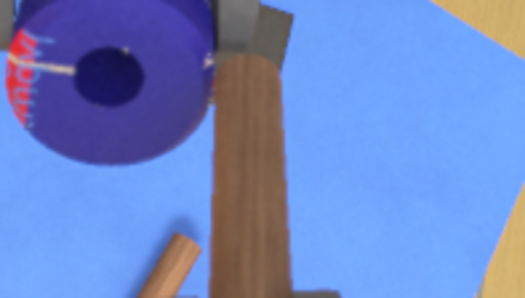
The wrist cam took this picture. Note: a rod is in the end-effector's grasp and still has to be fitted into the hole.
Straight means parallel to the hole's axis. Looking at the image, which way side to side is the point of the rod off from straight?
Right
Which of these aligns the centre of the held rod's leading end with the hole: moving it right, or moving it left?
Left
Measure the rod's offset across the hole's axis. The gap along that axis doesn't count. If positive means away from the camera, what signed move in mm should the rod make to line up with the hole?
-1 mm
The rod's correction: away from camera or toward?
Toward the camera.
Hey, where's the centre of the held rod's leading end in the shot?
(248, 82)
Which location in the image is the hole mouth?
(108, 77)
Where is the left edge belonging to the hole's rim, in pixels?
(72, 78)
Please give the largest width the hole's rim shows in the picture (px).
72 px
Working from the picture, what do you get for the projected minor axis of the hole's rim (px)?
61 px
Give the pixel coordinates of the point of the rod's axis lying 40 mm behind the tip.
(250, 255)
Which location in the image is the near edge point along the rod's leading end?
(248, 54)
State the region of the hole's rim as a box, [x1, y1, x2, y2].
[72, 46, 144, 107]
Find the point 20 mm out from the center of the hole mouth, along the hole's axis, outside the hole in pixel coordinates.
(103, 151)
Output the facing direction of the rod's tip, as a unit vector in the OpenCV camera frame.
[0.05, -0.45, 0.89]
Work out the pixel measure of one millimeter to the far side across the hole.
5.1
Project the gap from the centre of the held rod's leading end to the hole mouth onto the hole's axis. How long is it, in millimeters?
1 mm
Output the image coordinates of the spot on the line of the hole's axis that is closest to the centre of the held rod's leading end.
(108, 79)
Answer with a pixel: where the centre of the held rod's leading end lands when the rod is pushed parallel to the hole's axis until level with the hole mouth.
(248, 80)
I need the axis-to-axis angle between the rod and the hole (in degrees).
4°
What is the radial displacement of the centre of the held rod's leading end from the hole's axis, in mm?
23 mm
